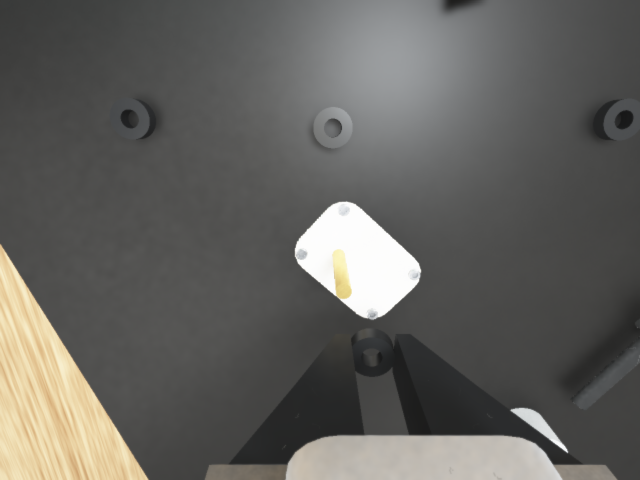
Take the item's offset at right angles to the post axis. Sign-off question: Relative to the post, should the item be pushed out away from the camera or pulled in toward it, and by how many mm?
In toward the camera, 23.5 mm
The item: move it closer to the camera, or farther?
Closer
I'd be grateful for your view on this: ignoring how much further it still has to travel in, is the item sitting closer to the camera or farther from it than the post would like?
farther
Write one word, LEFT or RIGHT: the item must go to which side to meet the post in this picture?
LEFT
